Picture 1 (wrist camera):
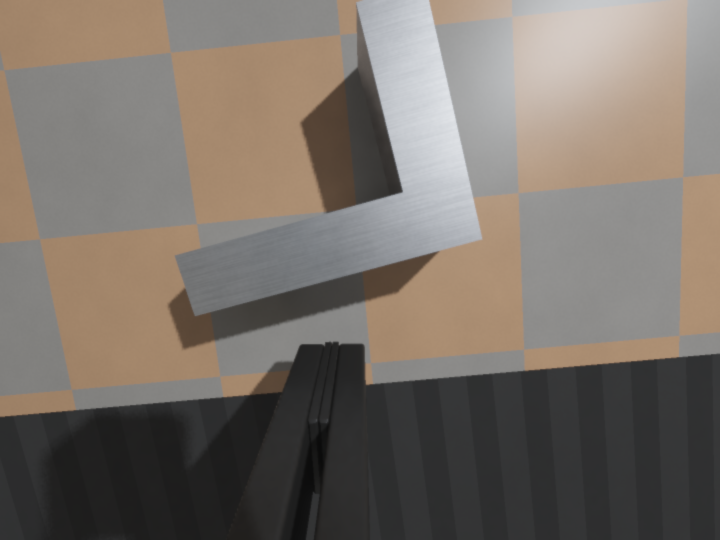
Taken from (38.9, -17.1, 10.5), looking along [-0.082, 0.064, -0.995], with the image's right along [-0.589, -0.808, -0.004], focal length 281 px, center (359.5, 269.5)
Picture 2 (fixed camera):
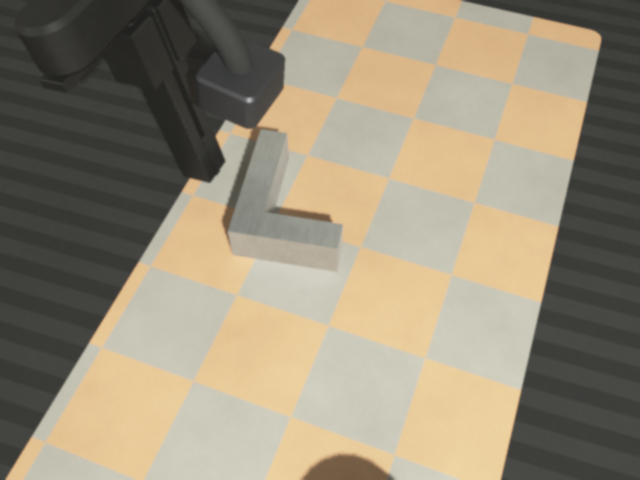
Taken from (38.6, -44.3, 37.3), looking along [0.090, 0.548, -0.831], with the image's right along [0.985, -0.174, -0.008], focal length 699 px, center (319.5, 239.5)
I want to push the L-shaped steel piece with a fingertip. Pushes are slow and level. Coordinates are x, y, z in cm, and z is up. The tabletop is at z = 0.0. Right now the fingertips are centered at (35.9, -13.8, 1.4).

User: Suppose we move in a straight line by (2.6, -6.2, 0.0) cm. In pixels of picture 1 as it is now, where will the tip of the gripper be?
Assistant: (440, 196)

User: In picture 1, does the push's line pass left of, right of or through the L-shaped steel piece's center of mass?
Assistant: Right of it

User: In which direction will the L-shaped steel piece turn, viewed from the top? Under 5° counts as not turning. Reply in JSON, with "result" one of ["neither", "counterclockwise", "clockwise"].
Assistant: {"result": "counterclockwise"}
